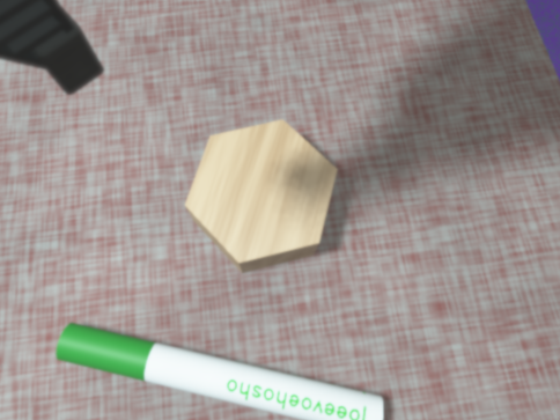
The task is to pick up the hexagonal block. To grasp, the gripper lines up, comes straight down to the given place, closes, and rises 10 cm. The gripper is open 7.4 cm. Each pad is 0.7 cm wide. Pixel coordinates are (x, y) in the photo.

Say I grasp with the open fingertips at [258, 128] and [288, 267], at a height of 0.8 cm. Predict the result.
It's held firmly, and lifts cleanly.
